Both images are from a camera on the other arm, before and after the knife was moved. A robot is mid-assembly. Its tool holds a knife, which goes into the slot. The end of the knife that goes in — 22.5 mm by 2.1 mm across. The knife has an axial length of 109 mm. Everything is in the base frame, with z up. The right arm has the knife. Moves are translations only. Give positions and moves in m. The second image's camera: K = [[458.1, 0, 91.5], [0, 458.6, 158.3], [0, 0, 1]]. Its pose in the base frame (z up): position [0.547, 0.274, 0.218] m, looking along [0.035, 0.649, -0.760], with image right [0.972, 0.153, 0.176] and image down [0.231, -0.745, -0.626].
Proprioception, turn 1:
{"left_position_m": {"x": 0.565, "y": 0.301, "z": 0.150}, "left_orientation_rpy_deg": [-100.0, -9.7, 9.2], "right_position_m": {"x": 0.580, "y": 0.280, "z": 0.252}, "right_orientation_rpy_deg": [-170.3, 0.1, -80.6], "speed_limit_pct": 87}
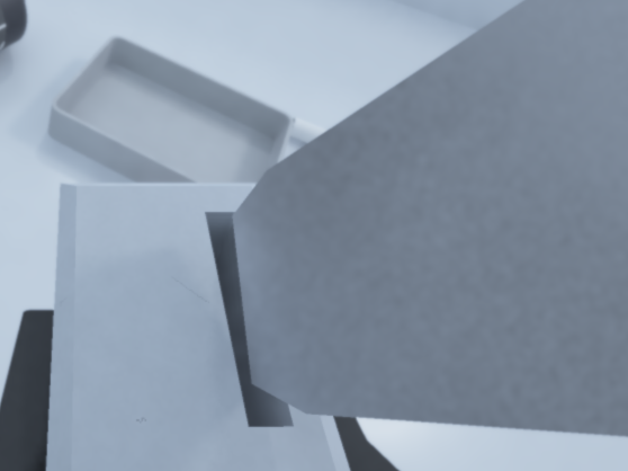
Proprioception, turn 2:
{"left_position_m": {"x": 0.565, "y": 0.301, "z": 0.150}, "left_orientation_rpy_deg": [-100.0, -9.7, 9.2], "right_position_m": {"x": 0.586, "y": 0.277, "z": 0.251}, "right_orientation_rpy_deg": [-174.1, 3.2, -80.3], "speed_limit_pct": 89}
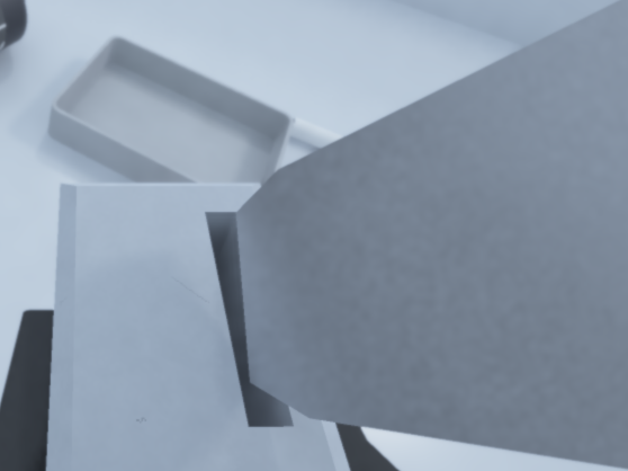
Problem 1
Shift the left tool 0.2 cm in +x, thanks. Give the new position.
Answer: {"x": 0.567, "y": 0.301, "z": 0.150}
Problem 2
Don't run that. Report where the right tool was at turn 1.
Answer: {"x": 0.580, "y": 0.280, "z": 0.252}
